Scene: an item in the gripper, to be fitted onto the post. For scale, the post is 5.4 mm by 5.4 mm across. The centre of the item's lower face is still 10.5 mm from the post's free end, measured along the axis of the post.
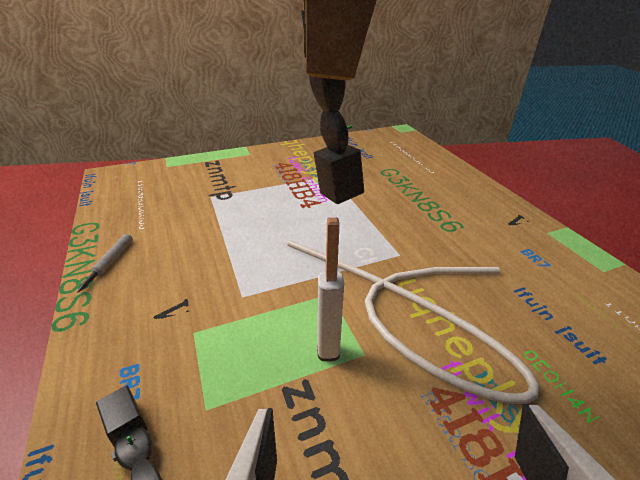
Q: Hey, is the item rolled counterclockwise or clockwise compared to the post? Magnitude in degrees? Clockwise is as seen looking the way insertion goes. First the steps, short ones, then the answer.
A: Across its bottom, its midline runs from x=327, y=199 to x=355, y=187
Matched to the post, that would run from x=325, y=195 to x=358, y=190
So it's rolled about 27° counterclockwise
Answer: counterclockwise, 27 degrees
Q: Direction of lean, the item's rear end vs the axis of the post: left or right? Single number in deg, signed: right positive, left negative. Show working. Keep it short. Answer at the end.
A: Bottom at x=342, y=193
30 mm back along its center line: x=333, y=128
If it were straight, that would be at x=345, y=128
The difference has a component of 11.6 px left
At about 2.47 px/mm, that's 11.6 / 2.47 = 4.7 mm
Its rear end leans asin(4.7 / 30) = 9° that way, so its bottom points right
Answer: -9
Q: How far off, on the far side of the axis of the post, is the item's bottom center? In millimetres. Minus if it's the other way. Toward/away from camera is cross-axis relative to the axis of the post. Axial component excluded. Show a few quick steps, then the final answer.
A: Bottom at x=342, y=193, post at x=333, y=219
Gap along the axis ≈ 10.5 mm
Pushed straight on, it lands at x=341, y=212
Its miss has a component of 7.5 px away from the camera
Scale that way ≈ 1.21 px/mm
Offset = 7.5 / 1.21 = 6.2 mm
Answer: +6.2
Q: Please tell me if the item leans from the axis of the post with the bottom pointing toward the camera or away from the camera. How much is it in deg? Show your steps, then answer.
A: Bottom at x=342, y=193
30 mm back along its center line: x=333, y=128
If it were straight, that would be at x=345, y=128
The difference has a component of 0.8 px away from the camera
At about 0.92 px/mm, that's 0.8 / 0.92 = 0.9 mm
Its rear end leans asin(0.9 / 30) = 2° that way, so its bottom points toward the camera
Answer: toward, 2 degrees
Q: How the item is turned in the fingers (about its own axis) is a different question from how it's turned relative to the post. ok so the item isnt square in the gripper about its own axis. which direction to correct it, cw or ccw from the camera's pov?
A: cw
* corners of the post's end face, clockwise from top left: x=328, y=217, x=337, y=216, x=338, y=222, x=328, y=222
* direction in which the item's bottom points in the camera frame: [0.14, 0.83, 0.55]
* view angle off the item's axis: 62 degrees
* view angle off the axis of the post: 56 degrees
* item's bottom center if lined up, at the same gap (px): x=333, y=199
